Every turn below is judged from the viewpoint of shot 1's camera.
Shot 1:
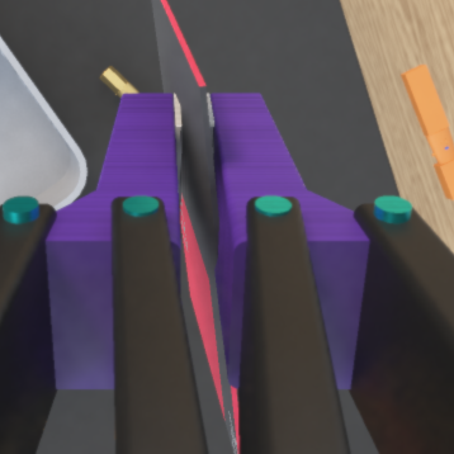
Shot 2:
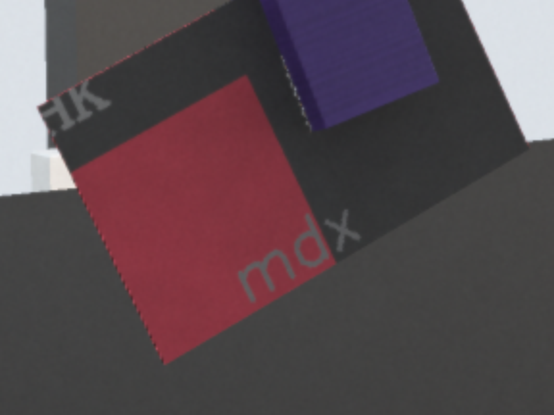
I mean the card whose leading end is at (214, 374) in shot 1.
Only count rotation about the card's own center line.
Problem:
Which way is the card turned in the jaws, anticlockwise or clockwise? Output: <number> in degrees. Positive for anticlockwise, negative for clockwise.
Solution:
+9

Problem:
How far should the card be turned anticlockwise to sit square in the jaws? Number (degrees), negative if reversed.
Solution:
-9

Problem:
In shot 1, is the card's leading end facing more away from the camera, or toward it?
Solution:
away
